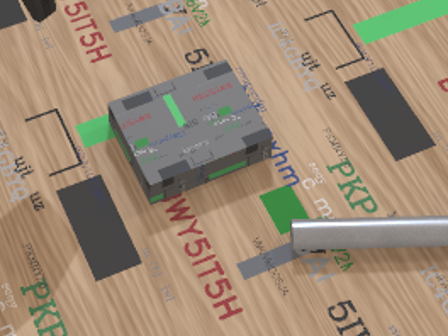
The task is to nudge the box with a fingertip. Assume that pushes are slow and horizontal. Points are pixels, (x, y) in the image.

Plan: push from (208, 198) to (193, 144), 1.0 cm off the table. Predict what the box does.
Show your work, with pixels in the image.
In the image, it goes mostly up.
The center of mass is at (189, 130).
The push's line passes through the center of mass.
Pushing up, through the center of mass, slides it with almost no turn.
Answer: It slides along with almost no turn.
